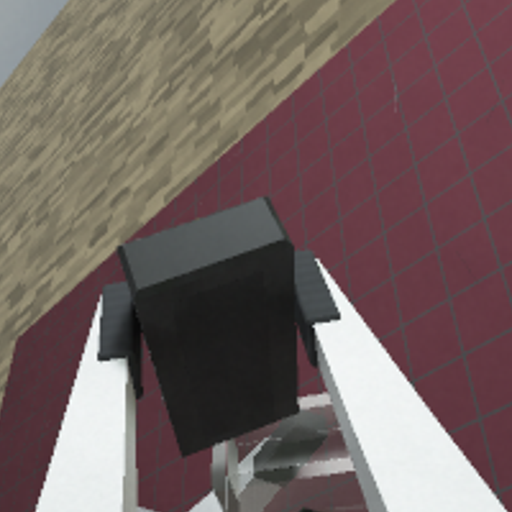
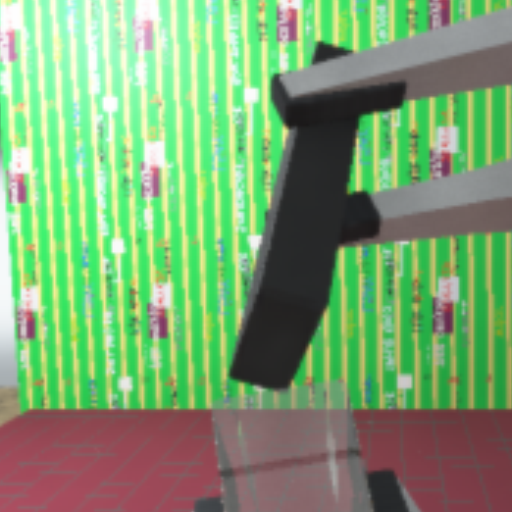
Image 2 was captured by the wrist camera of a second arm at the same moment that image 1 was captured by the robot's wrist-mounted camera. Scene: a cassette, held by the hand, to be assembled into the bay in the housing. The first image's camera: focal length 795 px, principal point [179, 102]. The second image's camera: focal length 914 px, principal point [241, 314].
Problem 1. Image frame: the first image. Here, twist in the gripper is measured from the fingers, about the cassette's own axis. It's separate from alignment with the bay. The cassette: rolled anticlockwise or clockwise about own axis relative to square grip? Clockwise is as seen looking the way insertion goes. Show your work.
Across its tip, its midline runs from [179, 433] to [284, 394]
Square in the fingers, that would run from [177, 423] to [287, 404]
So it's rolled about 11° anticlockwise
Answer: Anticlockwise

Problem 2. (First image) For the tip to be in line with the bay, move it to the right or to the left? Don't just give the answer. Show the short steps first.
Tip at [232, 413], bay at [290, 437]
Gap along the axis ≈ 10.9 mm
Pushed straight in, it lands at [245, 446]
Its miss has a component of 45.4 px to the left
Scale that way ≈ 4.54 px/mm
Offset = 45.4 / 4.54 = 10.0 mm
Answer: Right

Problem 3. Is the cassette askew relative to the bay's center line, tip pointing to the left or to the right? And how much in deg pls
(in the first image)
6° left

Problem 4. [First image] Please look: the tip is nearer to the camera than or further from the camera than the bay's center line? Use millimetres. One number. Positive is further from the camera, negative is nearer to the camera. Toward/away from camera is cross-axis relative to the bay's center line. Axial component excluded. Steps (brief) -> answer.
The first image: tip at [232, 413], bay at [290, 437]
The second image: tip at [273, 348], bay at [285, 434]
Let g be the gap along the axis, d the offset away from the first image's camera, and s the offset to the right in the first image
s ≈ -10.0 mm
In the first image it looks 8.3 mm out along the axis: 0.64 g + 0.77 d + 0.03 s = 8.3
In the second image it looks 13.9 mm out along the axis: 0.93 g + 0.1 d - 0.36 s = 13.9
Solving: g = 10.8 mm, d = 2.2 mm
Answer: 2.2

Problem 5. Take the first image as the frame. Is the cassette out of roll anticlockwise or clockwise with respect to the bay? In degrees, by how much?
17° anticlockwise

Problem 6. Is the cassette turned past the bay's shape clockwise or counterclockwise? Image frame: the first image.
counterclockwise

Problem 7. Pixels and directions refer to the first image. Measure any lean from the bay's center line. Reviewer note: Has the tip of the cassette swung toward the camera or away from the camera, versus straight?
The tip has swung 20° away from the camera.

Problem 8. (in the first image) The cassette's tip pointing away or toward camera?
away

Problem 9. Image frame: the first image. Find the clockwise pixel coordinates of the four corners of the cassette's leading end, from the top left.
[173, 415], [276, 376], [292, 412], [186, 453]

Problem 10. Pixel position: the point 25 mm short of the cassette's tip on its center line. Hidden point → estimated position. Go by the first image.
[223, 360]

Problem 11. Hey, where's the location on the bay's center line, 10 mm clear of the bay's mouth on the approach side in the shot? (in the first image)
[279, 406]

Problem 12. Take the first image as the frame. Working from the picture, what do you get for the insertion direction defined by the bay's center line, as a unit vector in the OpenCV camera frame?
[0.30, 0.84, 0.44]

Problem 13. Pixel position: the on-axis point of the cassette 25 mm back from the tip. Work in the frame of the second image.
[297, 236]

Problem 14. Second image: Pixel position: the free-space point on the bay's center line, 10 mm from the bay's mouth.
[276, 379]

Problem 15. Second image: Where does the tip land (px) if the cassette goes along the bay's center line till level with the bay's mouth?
[284, 409]

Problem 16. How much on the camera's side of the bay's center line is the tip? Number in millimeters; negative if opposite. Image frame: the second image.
10.2

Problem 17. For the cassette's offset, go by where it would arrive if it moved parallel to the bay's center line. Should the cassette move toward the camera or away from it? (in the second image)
away
